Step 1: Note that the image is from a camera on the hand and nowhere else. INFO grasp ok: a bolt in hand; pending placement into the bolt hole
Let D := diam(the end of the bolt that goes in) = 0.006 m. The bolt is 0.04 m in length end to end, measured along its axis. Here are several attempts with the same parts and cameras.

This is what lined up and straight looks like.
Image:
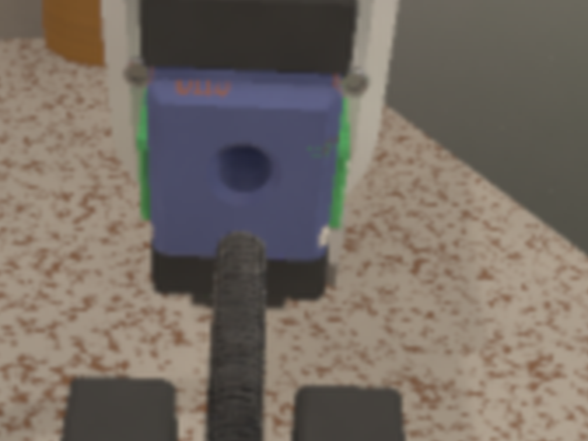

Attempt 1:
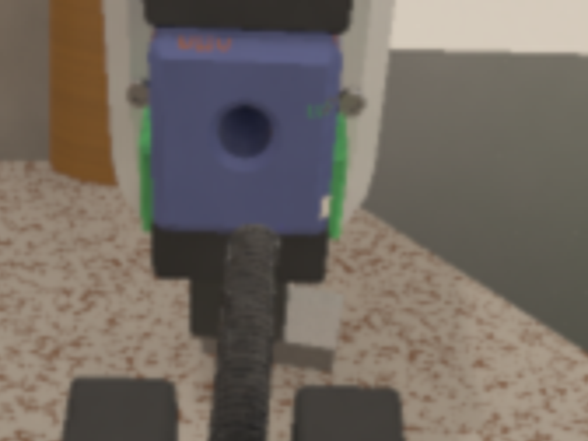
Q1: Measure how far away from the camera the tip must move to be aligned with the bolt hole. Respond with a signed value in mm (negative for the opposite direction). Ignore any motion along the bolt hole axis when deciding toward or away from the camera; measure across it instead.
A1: -4.0

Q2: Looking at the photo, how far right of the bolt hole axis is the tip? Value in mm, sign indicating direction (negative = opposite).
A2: +1.5
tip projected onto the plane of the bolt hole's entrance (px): (255, 167)

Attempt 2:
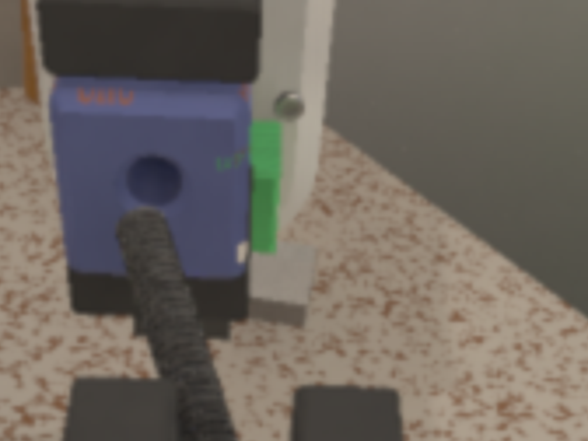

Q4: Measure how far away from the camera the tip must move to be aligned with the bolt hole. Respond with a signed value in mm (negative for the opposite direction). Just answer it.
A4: +2.4

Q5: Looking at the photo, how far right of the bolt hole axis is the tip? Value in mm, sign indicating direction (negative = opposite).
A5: -0.8
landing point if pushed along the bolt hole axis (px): (148, 168)
